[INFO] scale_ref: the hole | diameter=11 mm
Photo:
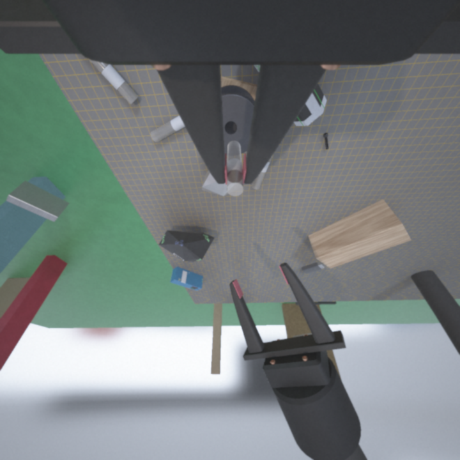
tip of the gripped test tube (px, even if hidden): (233, 146)
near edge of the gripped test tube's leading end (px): (233, 140)
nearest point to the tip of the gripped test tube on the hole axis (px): (231, 142)

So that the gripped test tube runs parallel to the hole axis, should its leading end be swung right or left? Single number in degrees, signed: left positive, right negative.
0

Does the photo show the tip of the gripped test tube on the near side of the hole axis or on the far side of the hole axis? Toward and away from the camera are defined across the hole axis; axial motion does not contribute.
far side

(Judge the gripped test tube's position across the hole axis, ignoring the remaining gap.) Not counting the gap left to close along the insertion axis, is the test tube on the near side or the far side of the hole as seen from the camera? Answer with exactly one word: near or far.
far
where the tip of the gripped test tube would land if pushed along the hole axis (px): (233, 131)
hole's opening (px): (230, 127)
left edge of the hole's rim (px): (224, 128)
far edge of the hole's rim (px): (231, 134)
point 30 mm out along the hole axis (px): (231, 144)
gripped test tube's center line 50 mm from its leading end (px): (235, 185)
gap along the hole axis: 0.0276 m
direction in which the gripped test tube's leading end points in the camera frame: [0.00, -0.77, 0.63]

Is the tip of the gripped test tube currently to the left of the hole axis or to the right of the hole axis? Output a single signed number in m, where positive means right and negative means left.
0.0023
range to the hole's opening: 18.6 cm
